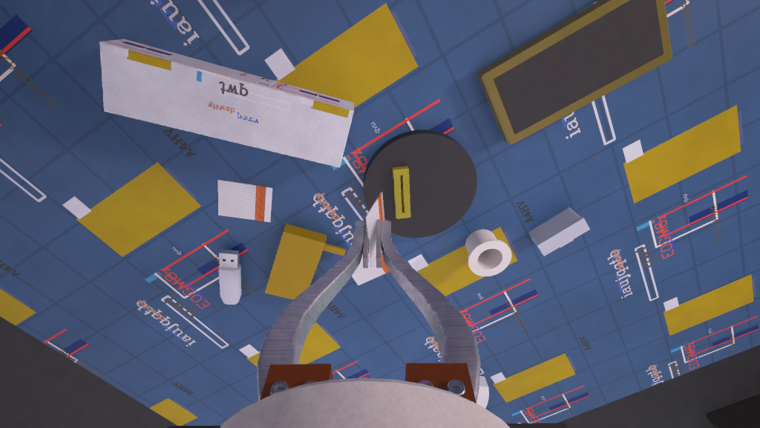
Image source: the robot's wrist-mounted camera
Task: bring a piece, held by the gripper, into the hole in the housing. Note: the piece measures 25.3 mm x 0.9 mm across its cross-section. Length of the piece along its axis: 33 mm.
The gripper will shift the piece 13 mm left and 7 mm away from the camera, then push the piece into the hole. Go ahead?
Not yet. That move goes the wrong way. Tilt the piece's tail end 15° right and 9° away from the camera, pivoting on its leading end. Move the piece 13 mm right and 7 mm away from the camera. Then guide it straight in.

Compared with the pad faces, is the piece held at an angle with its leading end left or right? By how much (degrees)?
Right, 12°

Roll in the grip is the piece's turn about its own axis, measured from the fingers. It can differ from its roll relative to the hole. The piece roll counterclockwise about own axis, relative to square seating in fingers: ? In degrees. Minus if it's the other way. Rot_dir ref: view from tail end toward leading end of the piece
+4

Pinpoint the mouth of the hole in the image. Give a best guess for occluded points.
(402, 194)

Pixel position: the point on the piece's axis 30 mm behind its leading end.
(370, 239)

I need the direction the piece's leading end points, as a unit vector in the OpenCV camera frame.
[0.21, -0.39, 0.90]

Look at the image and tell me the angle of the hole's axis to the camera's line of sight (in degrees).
27°

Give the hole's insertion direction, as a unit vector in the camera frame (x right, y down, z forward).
[-0.07, -0.48, 0.87]

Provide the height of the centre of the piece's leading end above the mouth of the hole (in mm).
31 mm

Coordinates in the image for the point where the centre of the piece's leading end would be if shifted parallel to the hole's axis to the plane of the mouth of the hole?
(379, 189)

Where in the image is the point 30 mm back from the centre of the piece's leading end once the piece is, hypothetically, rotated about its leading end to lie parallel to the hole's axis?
(388, 245)
